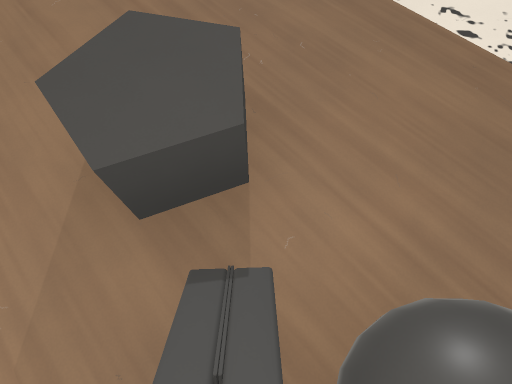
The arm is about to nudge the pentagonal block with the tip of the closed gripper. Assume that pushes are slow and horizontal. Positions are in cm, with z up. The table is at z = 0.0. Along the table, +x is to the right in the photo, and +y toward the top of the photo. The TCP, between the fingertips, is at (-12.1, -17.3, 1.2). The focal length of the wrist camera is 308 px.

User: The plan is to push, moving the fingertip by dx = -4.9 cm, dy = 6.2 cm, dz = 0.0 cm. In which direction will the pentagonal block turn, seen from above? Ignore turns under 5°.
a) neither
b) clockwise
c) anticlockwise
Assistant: b

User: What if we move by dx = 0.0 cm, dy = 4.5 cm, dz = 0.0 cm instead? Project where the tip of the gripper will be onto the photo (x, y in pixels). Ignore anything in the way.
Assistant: (235, 165)

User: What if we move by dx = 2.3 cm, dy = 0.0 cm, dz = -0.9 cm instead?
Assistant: (296, 283)

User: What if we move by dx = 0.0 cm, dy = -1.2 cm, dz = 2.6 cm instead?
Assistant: (220, 304)

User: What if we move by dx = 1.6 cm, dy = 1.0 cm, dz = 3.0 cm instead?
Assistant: (282, 214)

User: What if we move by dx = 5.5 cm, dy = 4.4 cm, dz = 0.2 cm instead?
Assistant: (373, 164)
